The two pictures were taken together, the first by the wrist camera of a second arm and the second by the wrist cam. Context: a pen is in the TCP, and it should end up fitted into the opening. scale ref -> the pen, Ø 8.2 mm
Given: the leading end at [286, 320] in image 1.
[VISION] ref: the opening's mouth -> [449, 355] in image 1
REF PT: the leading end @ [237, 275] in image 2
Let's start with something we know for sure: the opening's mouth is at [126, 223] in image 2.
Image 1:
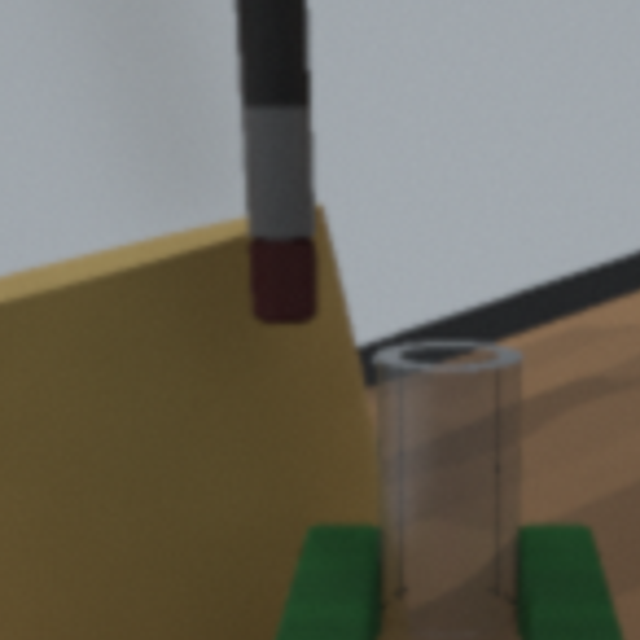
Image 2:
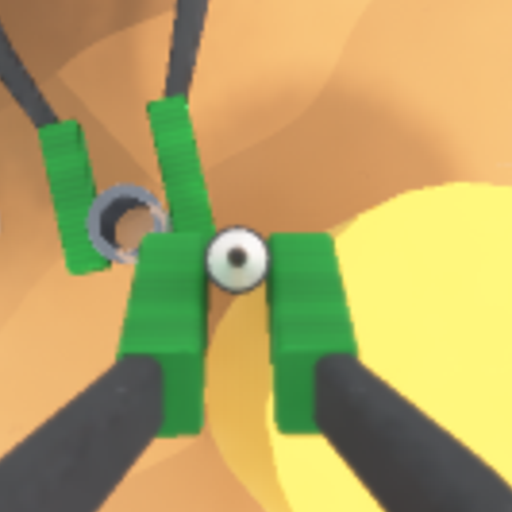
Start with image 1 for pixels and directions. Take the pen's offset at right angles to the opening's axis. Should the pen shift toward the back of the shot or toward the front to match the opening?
Toward the front
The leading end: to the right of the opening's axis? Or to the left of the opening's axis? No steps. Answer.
Left
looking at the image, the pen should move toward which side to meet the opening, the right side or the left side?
the right side
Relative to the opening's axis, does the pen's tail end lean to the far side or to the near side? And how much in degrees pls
0°
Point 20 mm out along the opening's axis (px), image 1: [449, 167]
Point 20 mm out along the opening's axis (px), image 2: [115, 216]
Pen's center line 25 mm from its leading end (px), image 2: [237, 272]
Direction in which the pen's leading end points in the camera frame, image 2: [-0.01, 0.04, 1.00]
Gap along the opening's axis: 1 mm
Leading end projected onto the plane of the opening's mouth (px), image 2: [237, 275]
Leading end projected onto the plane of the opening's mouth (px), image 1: [286, 331]
